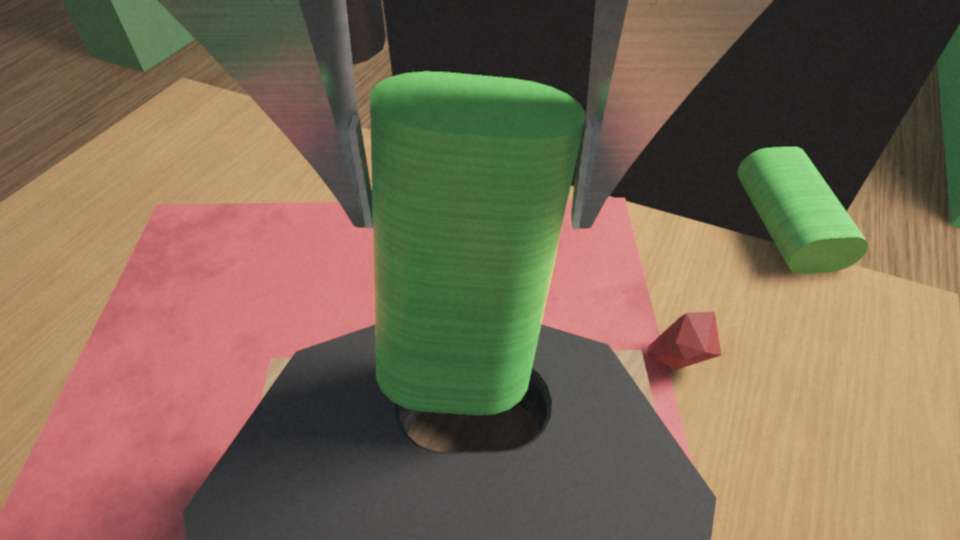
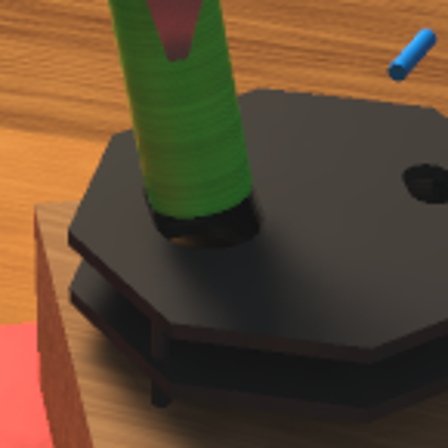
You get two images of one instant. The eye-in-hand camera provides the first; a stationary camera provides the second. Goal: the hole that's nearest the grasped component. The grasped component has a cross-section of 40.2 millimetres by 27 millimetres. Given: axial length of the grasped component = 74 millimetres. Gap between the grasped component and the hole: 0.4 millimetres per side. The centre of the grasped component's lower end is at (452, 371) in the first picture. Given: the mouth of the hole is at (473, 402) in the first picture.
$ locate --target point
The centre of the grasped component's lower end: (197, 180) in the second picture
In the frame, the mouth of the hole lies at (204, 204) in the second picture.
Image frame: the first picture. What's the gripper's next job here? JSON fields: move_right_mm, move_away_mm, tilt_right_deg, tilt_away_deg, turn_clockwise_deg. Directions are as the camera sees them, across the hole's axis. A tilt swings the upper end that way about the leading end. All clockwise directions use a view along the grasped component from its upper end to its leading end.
{"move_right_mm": 5.0, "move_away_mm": -3.1, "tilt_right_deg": -6, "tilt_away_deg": -9, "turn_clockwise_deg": -2}
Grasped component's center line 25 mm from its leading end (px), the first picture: (459, 300)
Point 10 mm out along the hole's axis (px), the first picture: (472, 383)
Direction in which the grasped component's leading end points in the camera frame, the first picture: [-0.09, 0.78, 0.62]
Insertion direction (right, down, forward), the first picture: [0.01, 0.66, 0.75]
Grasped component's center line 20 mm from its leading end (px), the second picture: (184, 111)
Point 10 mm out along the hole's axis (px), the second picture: (204, 172)
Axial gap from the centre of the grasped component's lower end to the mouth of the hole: 11 mm
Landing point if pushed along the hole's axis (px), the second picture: (196, 216)
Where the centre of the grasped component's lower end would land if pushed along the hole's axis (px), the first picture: (454, 393)
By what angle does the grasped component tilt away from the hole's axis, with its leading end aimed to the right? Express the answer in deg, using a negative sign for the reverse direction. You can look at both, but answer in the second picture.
10
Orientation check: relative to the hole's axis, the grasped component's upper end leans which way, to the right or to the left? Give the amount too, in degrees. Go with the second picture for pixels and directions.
10° left
